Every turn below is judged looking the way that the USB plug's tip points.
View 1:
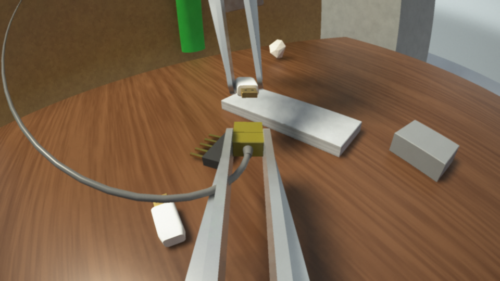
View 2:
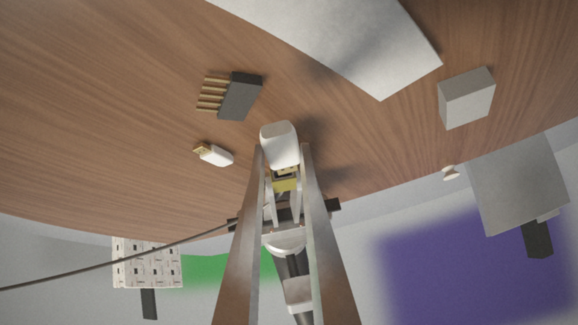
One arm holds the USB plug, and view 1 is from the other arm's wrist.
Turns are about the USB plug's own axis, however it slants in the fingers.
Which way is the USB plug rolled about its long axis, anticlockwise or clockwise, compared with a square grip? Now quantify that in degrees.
11° anticlockwise
